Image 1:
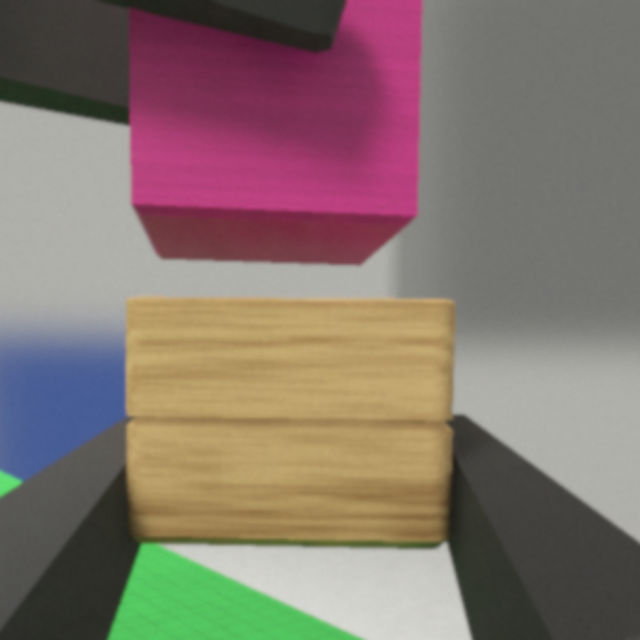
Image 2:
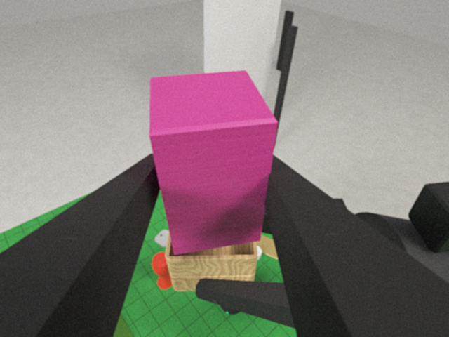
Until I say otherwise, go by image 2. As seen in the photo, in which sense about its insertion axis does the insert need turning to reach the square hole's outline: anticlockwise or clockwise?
clockwise
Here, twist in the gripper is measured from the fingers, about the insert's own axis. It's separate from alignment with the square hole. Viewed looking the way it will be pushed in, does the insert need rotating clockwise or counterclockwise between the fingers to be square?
clockwise
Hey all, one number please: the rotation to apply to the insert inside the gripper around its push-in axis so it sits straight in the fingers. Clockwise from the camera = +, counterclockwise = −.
9.4°
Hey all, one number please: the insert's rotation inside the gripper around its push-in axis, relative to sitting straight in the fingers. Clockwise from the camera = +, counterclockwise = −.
-9.4°
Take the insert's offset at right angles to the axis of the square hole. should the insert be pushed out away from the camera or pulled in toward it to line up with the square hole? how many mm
pushed out away from the camera, 5 mm
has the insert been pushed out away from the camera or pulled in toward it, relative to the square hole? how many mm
pulled in toward the camera, 5 mm
